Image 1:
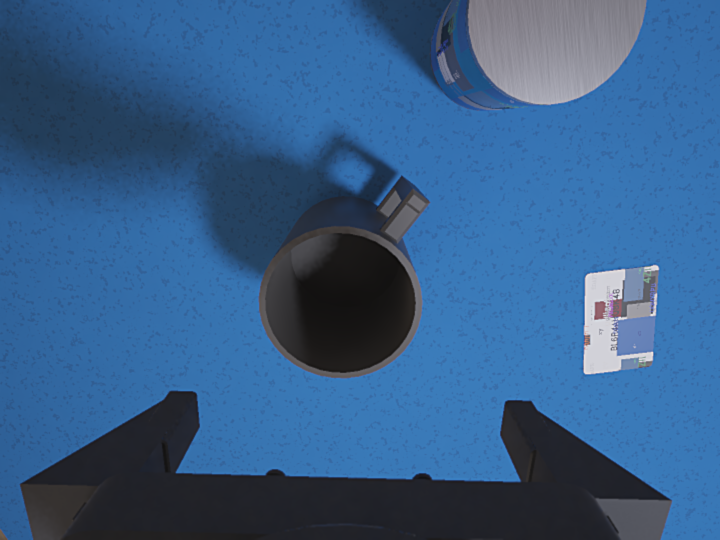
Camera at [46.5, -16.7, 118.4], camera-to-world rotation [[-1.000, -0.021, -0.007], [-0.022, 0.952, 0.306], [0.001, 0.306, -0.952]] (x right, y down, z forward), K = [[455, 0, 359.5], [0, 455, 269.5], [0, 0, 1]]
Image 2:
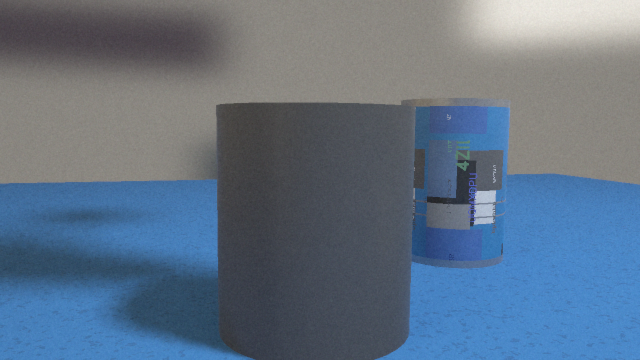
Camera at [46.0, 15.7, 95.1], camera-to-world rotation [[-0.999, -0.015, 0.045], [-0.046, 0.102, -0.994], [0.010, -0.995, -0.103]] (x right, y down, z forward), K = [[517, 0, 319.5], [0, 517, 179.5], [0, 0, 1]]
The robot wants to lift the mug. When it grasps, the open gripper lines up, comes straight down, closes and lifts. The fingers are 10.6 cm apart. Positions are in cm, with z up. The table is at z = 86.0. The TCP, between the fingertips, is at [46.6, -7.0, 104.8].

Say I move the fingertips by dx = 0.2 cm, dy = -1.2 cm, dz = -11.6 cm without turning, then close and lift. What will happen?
It's held firmly, and lifts cleanly.

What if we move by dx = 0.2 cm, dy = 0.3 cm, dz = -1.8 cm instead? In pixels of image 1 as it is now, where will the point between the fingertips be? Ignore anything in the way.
[345, 392]

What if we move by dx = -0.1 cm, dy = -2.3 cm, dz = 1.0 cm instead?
[353, 369]

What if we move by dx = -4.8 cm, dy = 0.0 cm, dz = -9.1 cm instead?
[442, 313]

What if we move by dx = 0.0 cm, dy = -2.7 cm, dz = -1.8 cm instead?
[352, 322]
